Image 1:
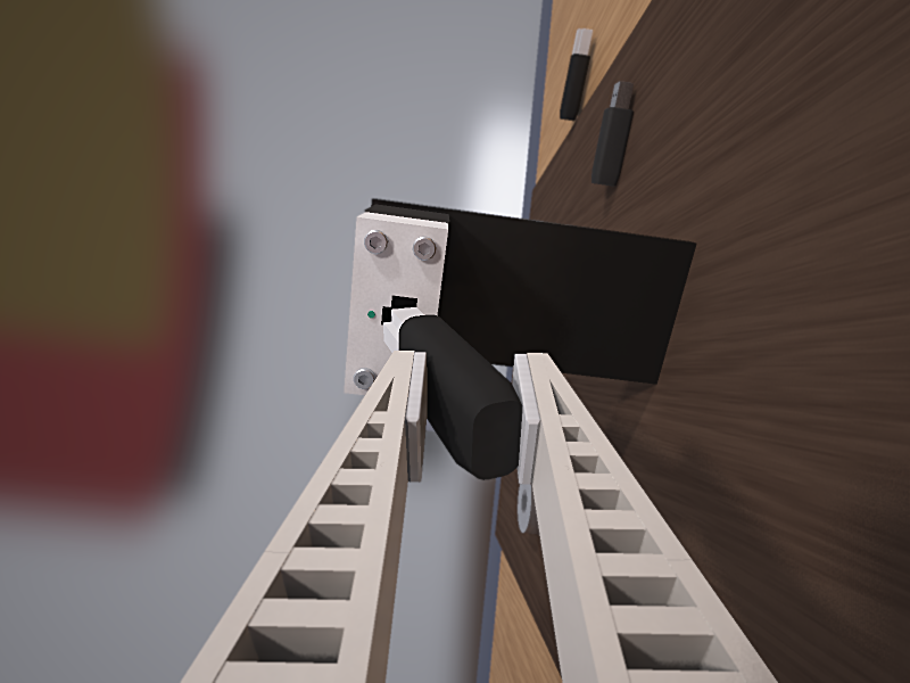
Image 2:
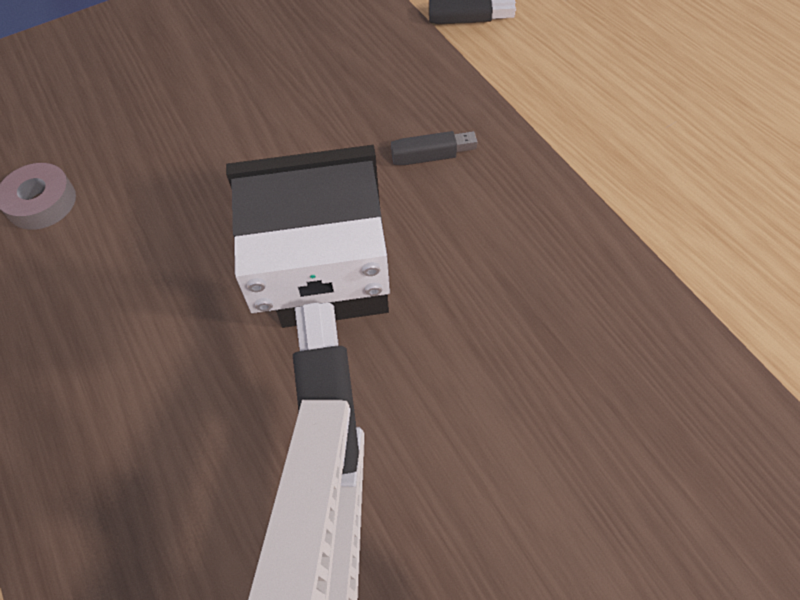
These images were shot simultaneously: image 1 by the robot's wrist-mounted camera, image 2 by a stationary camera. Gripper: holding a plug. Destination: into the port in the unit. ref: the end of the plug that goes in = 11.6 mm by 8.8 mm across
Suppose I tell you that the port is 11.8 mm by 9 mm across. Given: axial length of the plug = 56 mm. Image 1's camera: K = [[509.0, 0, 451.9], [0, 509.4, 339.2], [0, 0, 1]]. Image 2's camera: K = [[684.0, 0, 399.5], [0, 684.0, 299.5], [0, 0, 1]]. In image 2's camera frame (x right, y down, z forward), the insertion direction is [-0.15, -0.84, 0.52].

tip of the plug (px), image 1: x=404, y=329
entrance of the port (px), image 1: x=402, y=318
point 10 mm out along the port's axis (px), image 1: x=399, y=329
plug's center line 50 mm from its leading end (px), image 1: x=483, y=423
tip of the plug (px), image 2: x=314, y=306
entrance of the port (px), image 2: x=316, y=289
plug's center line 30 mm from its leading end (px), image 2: x=324, y=394
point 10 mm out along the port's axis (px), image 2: x=318, y=314
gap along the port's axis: 5.9 mm
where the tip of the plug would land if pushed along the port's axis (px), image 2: x=313, y=291
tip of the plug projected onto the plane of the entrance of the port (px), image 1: x=405, y=322

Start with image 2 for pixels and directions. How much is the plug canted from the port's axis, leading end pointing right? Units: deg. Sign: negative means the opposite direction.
-1

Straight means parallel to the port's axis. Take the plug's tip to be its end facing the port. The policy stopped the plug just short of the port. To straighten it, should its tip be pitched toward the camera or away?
Its tip should be pitched away from the camera.

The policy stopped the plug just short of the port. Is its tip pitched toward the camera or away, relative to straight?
Its tip is pitched toward the camera.

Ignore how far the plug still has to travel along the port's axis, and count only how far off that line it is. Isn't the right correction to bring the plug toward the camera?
Yes

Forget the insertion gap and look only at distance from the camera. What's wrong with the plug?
Too far from the camera.

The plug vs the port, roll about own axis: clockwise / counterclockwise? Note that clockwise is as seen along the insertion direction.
counterclockwise
